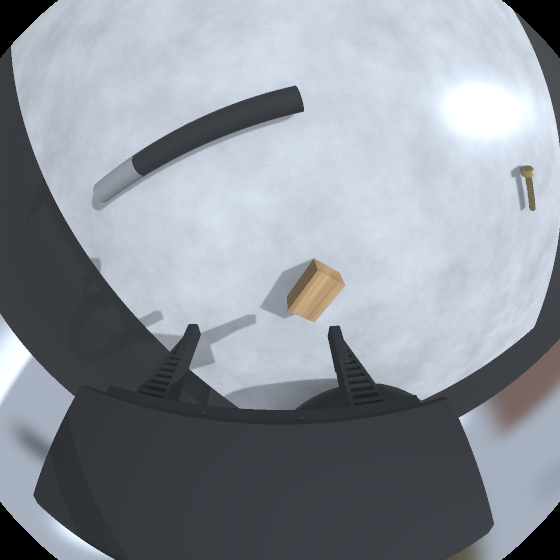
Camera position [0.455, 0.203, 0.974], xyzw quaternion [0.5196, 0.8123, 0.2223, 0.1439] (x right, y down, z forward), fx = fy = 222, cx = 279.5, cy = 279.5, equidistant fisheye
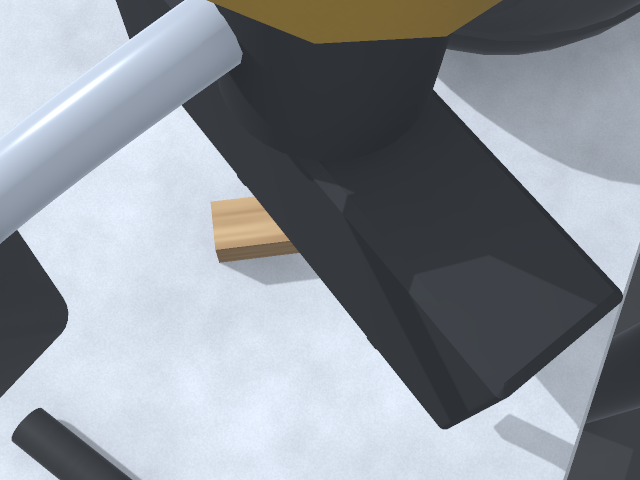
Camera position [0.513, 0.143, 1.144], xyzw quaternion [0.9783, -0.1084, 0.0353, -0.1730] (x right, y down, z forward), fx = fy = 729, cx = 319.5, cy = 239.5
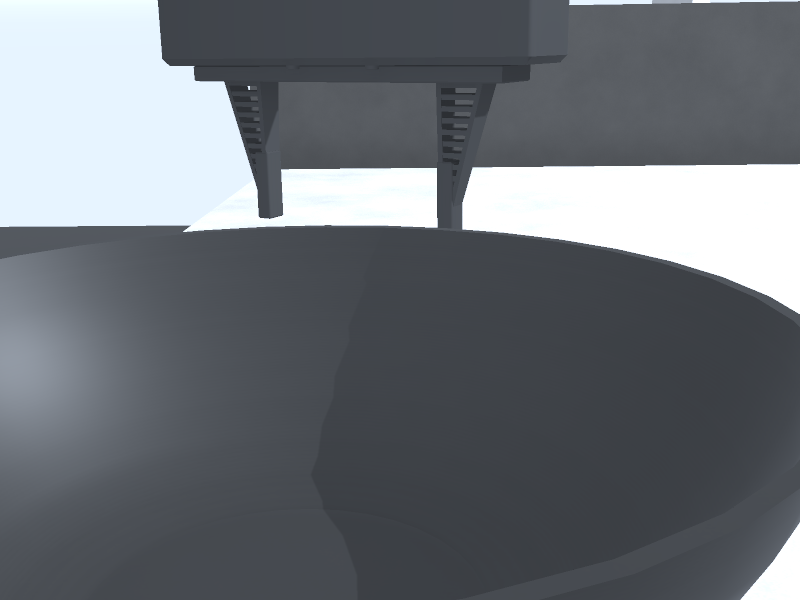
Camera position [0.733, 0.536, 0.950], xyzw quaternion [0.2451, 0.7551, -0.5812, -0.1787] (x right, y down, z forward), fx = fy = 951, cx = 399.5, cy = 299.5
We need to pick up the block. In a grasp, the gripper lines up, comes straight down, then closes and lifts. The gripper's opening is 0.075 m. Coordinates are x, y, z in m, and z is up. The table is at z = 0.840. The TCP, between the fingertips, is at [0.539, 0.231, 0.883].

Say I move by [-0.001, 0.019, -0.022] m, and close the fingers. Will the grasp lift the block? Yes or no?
No

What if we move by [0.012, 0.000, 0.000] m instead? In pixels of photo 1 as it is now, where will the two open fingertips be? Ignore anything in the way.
[196, 342] and [317, 344]

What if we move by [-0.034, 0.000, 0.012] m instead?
[206, 300] and [369, 300]

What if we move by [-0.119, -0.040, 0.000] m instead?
[195, 83] and [381, 86]
